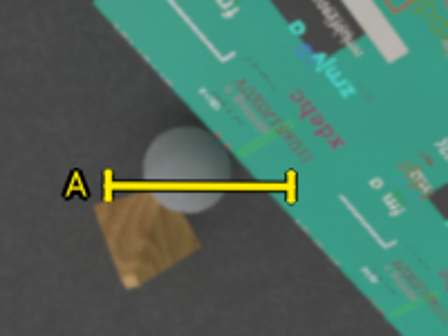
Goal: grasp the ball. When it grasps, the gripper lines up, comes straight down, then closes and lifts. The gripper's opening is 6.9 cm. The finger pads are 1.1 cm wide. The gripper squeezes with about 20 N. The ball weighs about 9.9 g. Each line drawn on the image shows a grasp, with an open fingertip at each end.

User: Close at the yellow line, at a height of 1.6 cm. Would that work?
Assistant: Yes.
